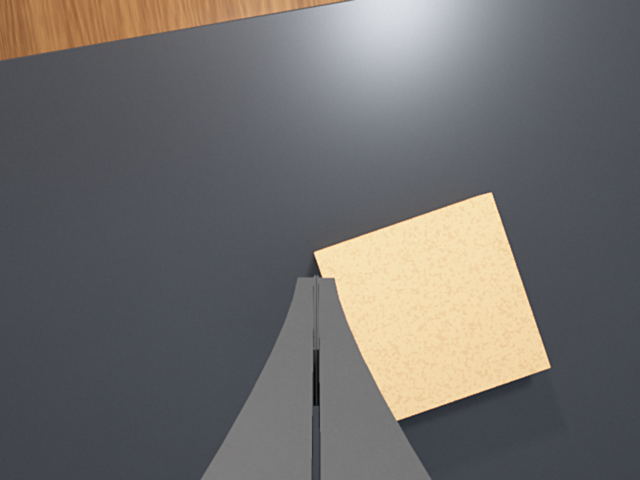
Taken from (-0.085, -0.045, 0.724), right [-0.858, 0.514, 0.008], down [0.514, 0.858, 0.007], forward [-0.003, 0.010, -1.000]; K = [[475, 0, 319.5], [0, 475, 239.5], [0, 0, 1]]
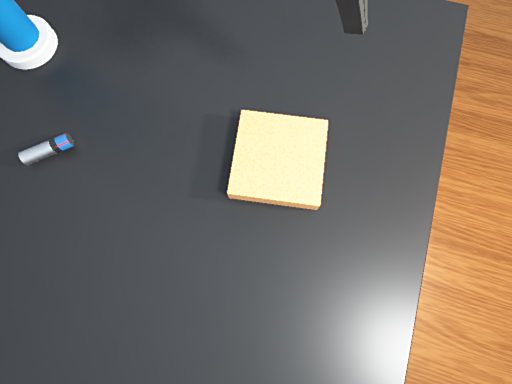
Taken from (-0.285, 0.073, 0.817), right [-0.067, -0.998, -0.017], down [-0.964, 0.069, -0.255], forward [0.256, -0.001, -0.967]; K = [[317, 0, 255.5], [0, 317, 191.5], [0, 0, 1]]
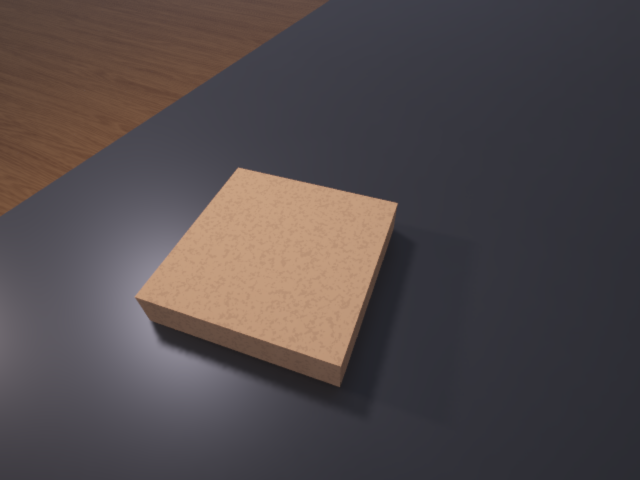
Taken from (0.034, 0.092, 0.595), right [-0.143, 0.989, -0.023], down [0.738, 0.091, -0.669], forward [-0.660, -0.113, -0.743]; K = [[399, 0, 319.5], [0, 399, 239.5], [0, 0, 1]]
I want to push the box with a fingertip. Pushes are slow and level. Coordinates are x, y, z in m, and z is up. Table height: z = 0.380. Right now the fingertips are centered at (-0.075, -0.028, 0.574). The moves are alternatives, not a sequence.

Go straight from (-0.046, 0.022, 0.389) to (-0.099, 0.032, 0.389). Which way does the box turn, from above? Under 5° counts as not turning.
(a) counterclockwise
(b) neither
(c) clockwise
b

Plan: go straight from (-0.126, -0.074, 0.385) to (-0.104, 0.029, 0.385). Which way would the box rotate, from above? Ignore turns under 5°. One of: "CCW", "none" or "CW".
CCW

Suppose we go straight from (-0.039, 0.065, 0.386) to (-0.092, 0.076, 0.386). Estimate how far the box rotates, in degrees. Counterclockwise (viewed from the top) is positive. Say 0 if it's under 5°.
18

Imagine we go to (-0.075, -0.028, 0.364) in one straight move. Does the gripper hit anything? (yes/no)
yes

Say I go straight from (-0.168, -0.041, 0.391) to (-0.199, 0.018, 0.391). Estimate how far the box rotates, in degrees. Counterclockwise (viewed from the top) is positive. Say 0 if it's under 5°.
-29

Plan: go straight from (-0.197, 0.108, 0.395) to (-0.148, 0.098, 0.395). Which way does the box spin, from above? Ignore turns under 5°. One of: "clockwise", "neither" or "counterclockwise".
clockwise

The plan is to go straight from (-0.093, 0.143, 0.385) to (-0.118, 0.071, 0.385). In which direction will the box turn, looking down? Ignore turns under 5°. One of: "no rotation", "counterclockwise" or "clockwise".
no rotation

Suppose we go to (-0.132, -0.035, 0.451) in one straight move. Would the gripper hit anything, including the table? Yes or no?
No

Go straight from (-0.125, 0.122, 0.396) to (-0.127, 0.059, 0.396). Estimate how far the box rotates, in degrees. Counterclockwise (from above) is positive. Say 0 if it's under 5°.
0

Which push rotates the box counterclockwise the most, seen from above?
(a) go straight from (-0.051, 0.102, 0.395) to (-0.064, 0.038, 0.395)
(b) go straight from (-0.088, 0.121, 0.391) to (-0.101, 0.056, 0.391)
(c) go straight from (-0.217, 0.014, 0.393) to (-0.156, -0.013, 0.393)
(c)

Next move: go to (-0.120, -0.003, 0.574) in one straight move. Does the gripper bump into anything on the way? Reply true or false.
false
